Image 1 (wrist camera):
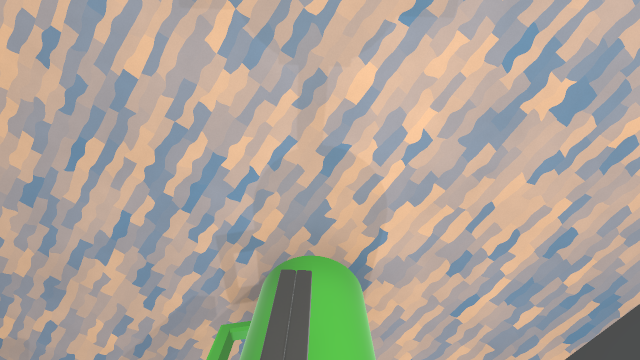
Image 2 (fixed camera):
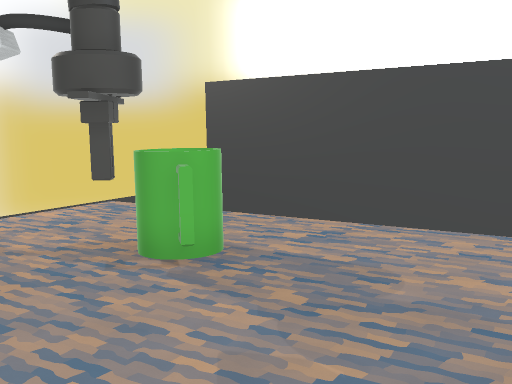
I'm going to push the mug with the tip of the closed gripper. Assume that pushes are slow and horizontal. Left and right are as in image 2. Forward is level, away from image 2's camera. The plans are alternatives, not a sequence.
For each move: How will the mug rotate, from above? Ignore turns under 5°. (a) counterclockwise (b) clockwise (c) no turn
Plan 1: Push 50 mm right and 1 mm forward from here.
c
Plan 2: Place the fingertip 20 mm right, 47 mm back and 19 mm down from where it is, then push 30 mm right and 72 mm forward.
b
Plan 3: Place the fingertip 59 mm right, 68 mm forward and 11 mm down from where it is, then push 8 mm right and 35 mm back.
c
